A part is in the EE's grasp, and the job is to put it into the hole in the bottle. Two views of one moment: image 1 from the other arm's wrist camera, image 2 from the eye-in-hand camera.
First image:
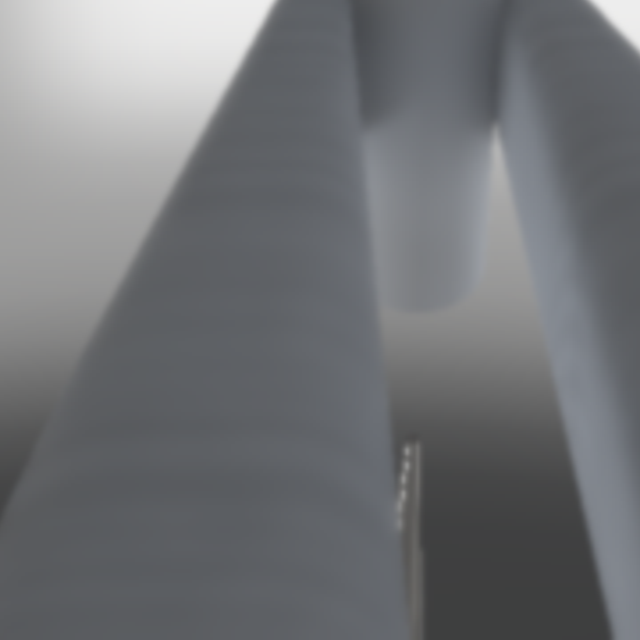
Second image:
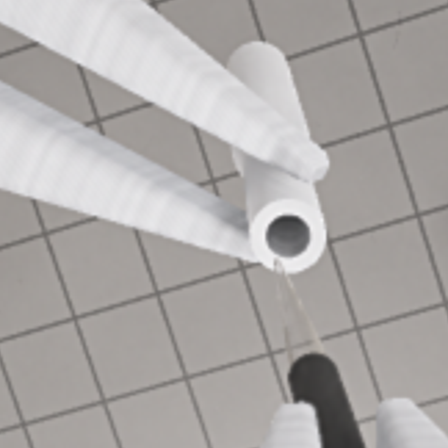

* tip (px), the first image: (413, 438)
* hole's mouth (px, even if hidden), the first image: (414, 258)
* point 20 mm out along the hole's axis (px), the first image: (408, 418)
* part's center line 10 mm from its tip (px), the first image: (408, 505)
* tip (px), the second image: (276, 260)
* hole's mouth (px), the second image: (288, 236)
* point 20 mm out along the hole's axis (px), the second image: (295, 273)
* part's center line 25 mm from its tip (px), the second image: (295, 321)
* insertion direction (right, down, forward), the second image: [-0.02, -0.27, 0.96]
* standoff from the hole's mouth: 19 mm
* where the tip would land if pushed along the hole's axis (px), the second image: (271, 226)
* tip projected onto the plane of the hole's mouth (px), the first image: (419, 285)
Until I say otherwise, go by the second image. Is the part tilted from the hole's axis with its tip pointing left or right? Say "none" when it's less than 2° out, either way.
left
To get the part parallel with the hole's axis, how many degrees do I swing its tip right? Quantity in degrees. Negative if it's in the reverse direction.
3
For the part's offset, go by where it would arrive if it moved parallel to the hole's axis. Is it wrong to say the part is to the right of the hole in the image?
Yes
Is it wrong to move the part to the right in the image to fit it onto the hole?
No
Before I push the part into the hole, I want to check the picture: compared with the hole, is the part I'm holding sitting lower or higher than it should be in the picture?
higher
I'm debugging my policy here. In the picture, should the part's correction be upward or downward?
Downward
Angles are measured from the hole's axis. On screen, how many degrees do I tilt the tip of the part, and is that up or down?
2°, down
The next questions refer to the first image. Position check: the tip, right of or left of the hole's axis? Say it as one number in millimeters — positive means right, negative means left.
1
